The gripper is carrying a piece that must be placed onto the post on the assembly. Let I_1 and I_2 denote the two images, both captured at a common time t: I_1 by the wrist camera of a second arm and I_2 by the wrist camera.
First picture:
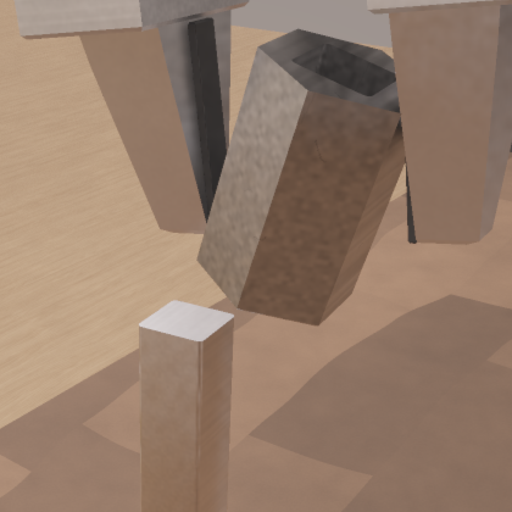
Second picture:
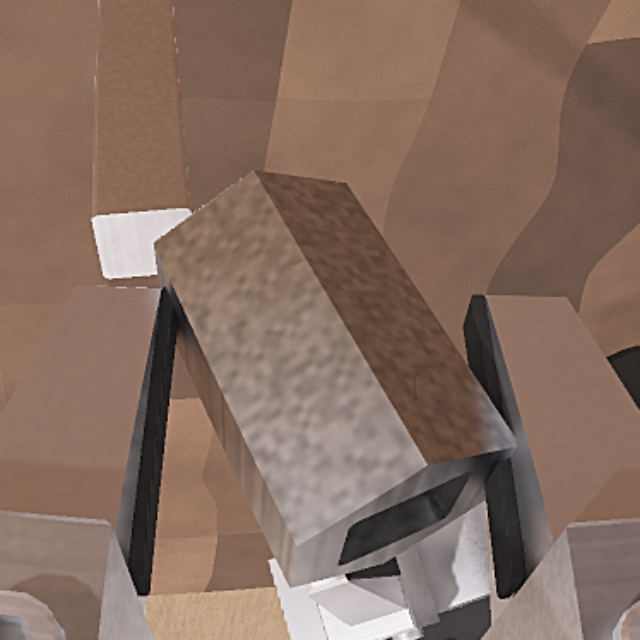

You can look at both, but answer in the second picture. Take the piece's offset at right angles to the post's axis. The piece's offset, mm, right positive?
9.8 mm
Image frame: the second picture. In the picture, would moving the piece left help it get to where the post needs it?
Yes
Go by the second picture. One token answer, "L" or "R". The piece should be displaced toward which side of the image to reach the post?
L
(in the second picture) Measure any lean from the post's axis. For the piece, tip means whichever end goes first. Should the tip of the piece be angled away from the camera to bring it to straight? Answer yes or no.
yes
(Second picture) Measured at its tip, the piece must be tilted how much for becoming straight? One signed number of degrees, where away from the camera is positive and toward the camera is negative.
+3°
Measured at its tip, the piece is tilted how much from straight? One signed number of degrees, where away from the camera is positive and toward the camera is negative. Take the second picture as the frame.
-3°
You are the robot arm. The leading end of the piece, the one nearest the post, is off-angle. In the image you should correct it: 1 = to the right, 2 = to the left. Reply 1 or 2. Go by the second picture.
1
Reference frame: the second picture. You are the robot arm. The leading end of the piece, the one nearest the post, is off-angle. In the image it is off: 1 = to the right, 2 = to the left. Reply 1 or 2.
2
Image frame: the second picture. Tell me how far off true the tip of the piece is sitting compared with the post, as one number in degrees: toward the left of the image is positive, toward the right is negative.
16°
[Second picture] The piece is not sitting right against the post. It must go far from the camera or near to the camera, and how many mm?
Far from the camera, by 5.1 mm.
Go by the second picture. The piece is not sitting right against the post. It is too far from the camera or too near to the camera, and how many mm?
Too near to the camera, by 5.1 mm.
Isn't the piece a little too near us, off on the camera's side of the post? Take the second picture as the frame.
Yes
